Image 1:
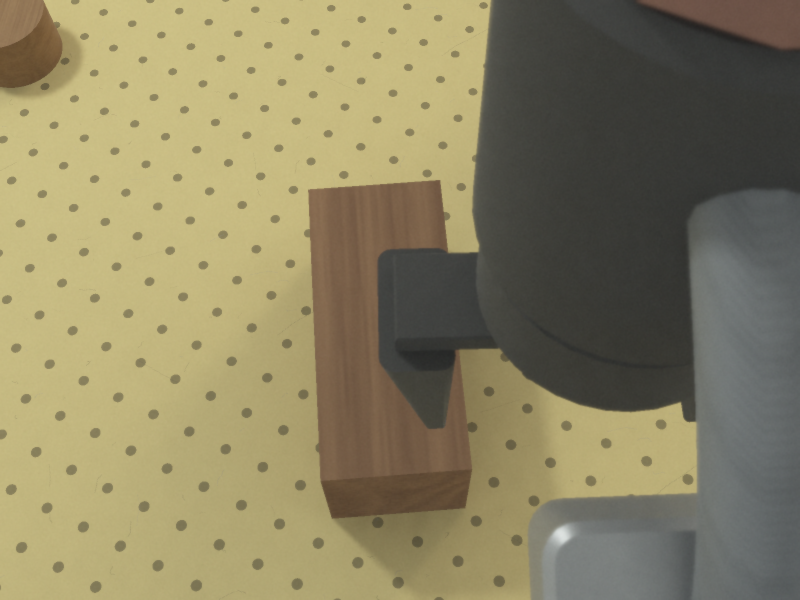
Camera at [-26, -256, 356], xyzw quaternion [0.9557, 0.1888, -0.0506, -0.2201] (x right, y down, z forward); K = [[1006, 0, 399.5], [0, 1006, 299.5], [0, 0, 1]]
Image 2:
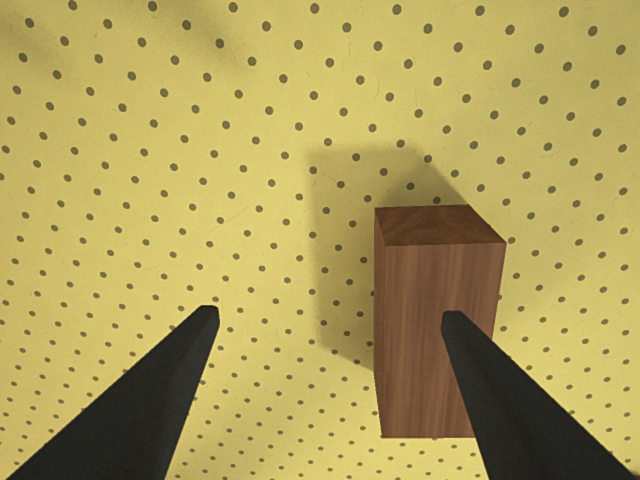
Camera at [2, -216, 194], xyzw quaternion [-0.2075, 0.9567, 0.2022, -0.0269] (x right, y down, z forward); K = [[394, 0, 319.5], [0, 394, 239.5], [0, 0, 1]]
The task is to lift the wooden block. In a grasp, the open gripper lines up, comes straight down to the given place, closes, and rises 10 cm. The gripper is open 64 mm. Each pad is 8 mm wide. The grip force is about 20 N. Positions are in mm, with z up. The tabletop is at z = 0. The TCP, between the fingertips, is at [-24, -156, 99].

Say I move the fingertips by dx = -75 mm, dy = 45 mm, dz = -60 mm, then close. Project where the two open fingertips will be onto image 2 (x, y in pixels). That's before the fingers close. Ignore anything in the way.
[366, 368] and [496, 371]

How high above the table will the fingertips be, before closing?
38 mm

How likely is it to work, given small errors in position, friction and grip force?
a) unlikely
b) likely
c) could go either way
b

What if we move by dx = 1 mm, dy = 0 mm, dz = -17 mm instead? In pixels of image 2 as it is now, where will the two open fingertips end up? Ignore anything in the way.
[229, 284] and [424, 288]

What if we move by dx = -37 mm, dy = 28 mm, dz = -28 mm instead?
[305, 361] and [468, 365]

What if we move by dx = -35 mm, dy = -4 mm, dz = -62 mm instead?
[333, 256] and [479, 259]

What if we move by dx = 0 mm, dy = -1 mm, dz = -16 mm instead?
[232, 286] and [430, 290]

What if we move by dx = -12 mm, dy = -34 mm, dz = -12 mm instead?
[305, 218] and [530, 221]

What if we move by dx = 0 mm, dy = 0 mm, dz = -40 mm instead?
[247, 255] and [415, 258]

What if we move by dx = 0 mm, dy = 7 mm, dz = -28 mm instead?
[234, 285] and [412, 289]
